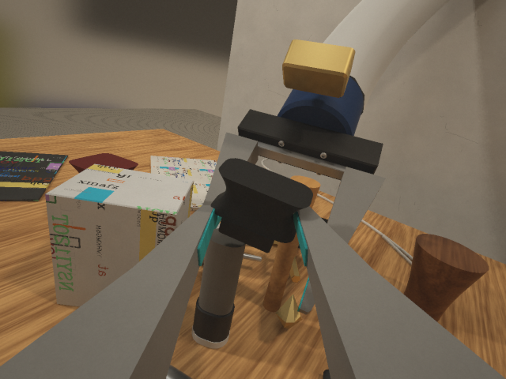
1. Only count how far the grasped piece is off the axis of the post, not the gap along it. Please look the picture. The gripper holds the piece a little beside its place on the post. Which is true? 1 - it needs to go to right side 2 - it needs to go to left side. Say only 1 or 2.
2
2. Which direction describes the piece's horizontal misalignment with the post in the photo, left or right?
Right
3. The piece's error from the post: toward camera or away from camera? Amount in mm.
Toward camera, 2.2 mm.
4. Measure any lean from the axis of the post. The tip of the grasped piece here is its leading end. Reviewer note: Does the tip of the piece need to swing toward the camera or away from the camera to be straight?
The tip needs to swing 12.0° toward the camera.
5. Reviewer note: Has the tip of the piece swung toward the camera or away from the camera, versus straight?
The tip has swung 12.0° away from the camera.
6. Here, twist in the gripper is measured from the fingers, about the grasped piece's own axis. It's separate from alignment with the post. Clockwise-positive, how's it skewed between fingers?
+17.1°
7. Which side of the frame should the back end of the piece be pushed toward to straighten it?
Left
